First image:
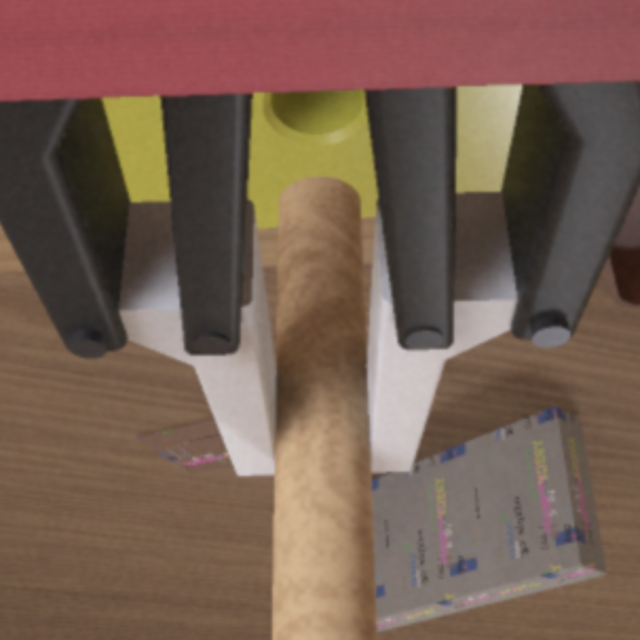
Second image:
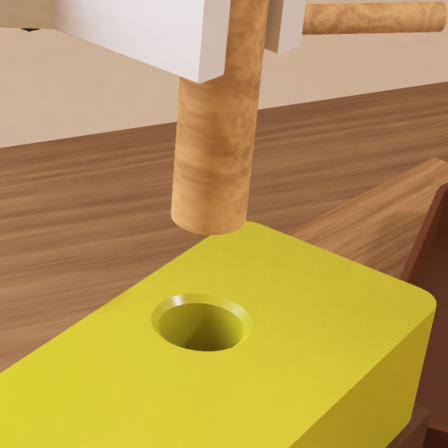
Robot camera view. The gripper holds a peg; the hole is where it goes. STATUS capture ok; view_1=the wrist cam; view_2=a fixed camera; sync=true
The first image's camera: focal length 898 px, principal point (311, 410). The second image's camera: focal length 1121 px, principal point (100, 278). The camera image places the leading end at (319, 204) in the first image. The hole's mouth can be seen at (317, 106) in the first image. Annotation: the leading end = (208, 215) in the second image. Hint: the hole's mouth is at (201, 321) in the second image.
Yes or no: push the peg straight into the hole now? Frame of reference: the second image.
Yes. It's lined up and straight, so guide it straight in.
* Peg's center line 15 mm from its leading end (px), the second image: (213, 150)
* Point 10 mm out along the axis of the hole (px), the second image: (205, 282)
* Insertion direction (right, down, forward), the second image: [-0.03, 0.84, 0.54]
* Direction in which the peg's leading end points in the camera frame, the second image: [-0.02, 0.84, 0.55]
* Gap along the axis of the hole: 26.0 mm
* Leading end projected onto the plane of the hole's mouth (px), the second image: (198, 319)
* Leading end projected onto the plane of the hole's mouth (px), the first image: (317, 103)
